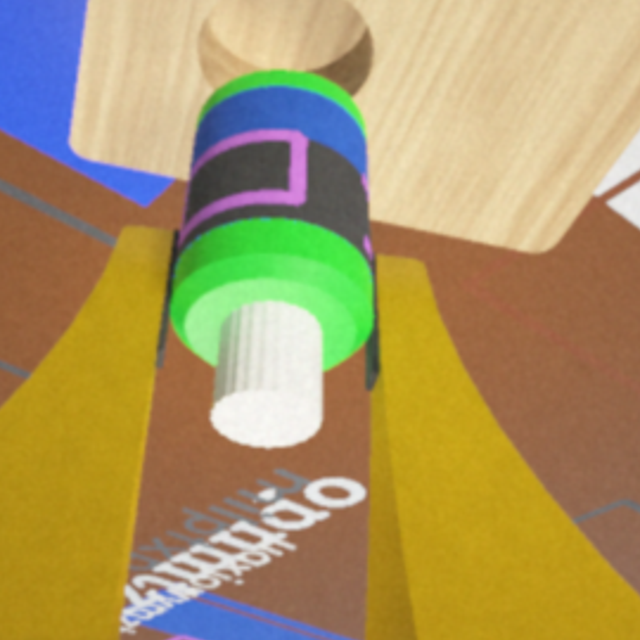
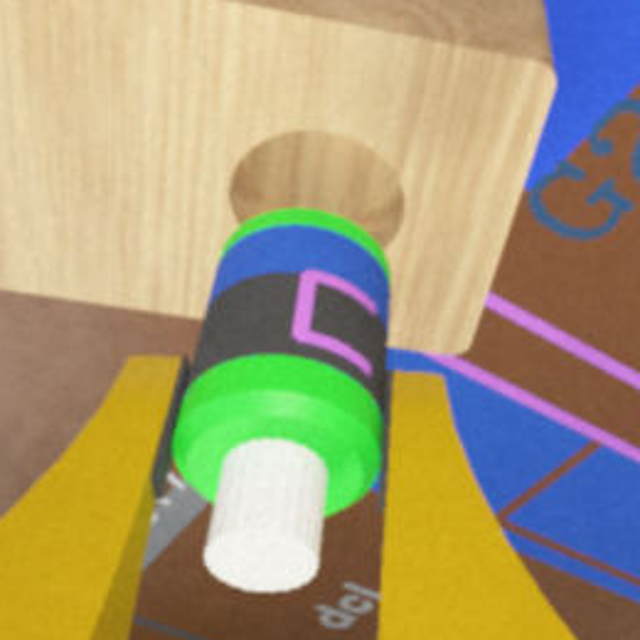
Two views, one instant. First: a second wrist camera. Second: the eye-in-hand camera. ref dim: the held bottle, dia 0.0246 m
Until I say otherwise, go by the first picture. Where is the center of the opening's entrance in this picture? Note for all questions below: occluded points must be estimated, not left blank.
(285, 55)
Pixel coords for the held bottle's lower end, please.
(281, 127)
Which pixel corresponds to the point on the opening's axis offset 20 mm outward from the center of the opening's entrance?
(280, 143)
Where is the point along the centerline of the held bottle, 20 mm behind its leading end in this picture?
(276, 230)
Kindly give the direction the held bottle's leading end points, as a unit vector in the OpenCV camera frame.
[0.03, -0.76, 0.65]
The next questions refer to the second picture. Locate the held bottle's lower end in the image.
(307, 266)
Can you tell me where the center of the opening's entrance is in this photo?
(317, 203)
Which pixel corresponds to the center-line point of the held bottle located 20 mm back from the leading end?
(291, 368)
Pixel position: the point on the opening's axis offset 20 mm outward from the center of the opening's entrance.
(304, 290)
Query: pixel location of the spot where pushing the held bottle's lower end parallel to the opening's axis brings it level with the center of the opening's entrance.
(317, 199)
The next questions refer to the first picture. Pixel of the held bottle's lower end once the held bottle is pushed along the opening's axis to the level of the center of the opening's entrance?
(284, 59)
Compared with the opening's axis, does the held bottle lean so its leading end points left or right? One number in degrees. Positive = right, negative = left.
0
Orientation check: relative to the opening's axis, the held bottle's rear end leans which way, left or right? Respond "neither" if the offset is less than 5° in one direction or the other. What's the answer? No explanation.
neither
